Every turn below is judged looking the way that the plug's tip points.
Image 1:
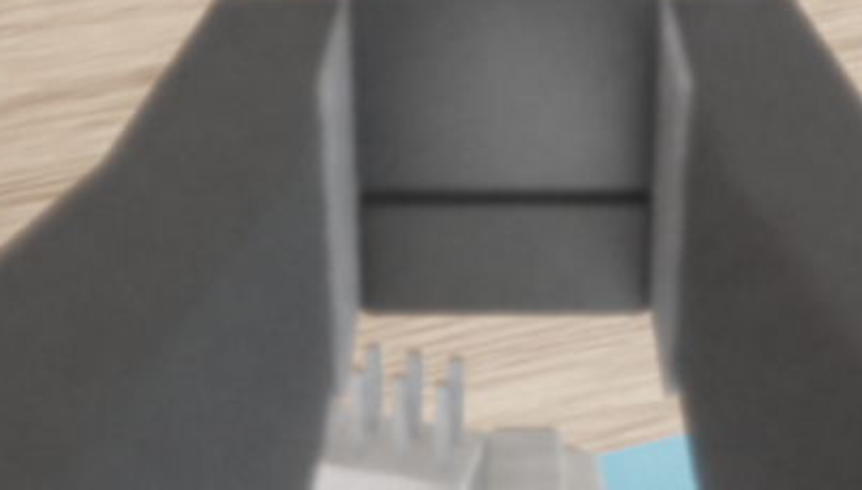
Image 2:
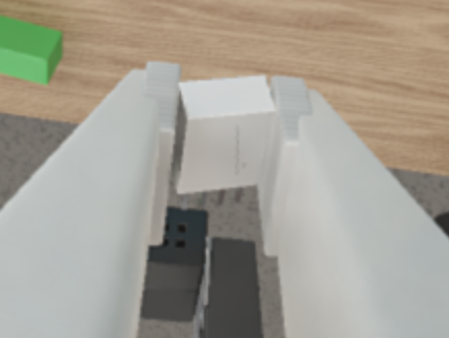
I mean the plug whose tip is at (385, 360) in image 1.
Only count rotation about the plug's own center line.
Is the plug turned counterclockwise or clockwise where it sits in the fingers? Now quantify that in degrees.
counterclockwise, 15°
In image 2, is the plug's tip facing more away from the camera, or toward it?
away
